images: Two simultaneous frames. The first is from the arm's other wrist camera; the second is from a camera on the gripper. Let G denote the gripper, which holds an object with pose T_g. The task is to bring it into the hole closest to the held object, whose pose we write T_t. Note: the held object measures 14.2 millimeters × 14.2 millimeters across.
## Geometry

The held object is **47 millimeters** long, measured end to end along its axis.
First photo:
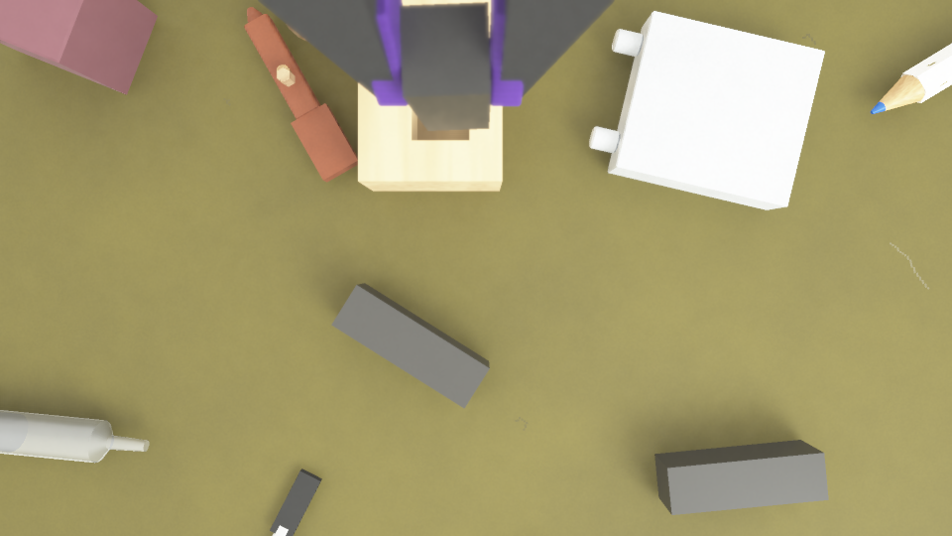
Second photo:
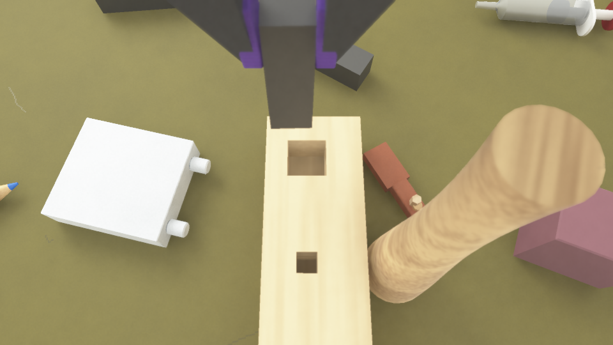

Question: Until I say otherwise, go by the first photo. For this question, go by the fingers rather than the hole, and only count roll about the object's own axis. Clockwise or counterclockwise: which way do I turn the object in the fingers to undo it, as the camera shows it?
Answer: clockwise

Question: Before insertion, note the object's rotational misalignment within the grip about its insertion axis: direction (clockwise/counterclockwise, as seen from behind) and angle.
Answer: Counterclockwise, 1.9°

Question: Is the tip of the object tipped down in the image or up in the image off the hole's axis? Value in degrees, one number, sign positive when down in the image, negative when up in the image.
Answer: -4.6

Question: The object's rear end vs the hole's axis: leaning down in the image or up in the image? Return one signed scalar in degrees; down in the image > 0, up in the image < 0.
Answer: 4.6

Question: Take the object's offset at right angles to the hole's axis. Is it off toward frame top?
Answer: No

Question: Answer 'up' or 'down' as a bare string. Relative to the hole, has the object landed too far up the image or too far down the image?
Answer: down

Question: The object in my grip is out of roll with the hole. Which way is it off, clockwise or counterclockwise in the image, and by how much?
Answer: Counterclockwise, by 1.9°.

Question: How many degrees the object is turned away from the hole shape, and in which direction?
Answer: 1.9° counterclockwise
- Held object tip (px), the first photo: [457, 98]
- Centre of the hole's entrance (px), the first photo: [440, 111]
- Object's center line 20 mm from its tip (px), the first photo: [453, 82]
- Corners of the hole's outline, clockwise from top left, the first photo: [411, 82], [469, 82], [469, 140], [411, 140]
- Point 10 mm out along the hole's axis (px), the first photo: [438, 102]
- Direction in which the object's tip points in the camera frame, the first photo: [0.01, -0.09, 1.00]
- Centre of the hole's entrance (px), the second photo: [306, 157]
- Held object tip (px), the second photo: [291, 111]
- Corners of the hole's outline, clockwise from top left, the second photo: [287, 140], [325, 140], [326, 175], [287, 175]
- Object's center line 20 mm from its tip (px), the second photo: [289, 74]
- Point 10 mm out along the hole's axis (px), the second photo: [307, 147]
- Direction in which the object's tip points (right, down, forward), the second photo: [-0.01, 0.44, 0.90]
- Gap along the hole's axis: 31.1 mm
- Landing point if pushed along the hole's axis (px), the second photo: [293, 148]
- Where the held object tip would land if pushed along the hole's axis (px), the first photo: [461, 126]
